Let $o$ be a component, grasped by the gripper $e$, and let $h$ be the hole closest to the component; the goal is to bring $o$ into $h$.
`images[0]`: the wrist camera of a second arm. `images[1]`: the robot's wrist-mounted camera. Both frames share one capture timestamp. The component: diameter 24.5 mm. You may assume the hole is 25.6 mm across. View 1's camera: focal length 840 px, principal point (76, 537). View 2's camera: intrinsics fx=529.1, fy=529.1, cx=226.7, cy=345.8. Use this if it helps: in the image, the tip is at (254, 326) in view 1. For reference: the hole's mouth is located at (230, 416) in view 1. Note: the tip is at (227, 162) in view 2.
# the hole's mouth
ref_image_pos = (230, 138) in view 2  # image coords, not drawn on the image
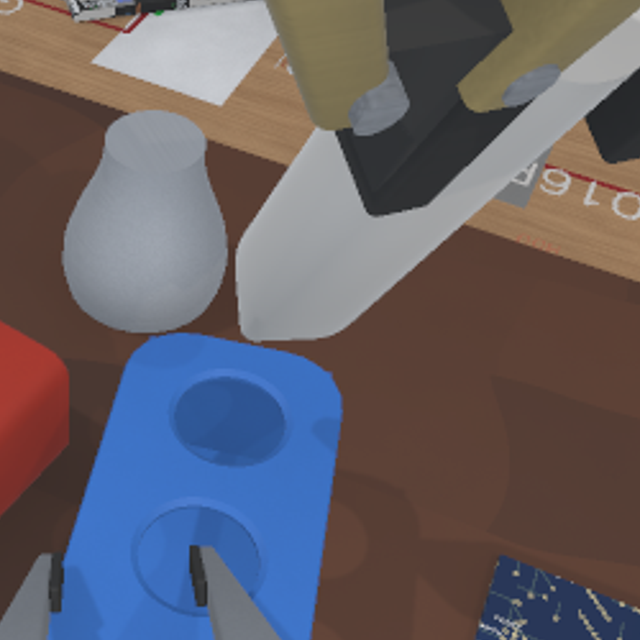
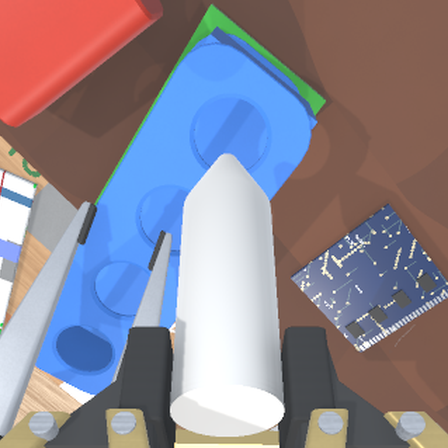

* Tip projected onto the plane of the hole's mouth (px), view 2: (230, 138)
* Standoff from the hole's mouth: 28.7 mm
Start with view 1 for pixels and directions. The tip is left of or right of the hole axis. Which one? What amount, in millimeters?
0.2 mm right
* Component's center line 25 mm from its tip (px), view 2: (227, 219)
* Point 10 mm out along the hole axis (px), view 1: (237, 387)
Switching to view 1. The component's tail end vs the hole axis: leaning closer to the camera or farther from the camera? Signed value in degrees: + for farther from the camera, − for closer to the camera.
-16
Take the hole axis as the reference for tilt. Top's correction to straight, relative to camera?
16° away from the camera.
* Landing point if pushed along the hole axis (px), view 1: (230, 416)
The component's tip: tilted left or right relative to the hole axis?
Left
